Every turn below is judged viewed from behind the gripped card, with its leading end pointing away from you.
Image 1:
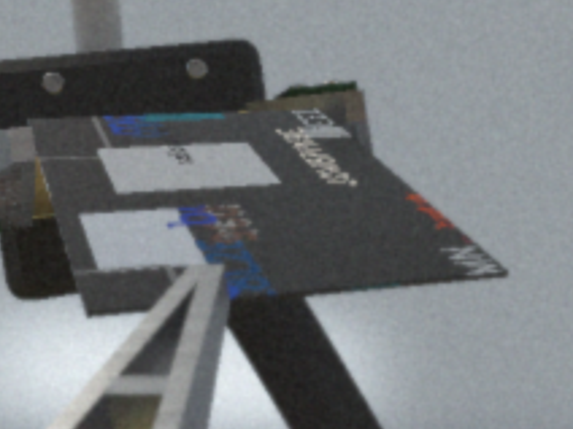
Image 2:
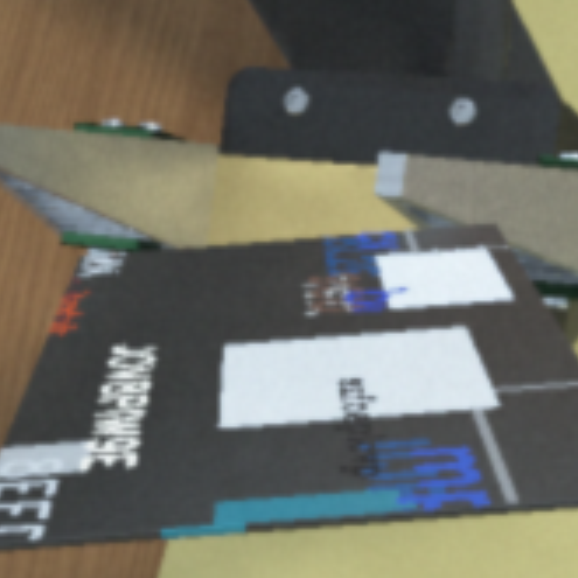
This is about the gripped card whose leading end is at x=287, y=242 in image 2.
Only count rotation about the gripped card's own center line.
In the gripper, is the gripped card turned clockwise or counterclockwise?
counterclockwise
